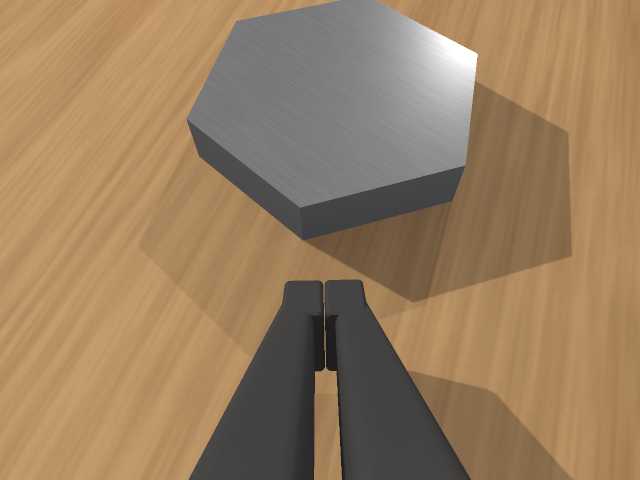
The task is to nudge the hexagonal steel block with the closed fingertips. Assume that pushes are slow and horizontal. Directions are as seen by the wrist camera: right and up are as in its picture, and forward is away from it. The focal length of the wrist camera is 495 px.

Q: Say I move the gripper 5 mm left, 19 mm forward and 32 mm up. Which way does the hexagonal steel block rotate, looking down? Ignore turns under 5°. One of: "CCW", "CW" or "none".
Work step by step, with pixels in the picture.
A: The push goes from (324, 307) to (304, 174).
In the picture, it goes mostly up.
The center of mass is at (337, 105). Projected to the push's height, it's at (337, 96).
The push's line passes left of the center of mass.
Pushing up, left of the center of mass, turns it clockwise.
Answer: CW
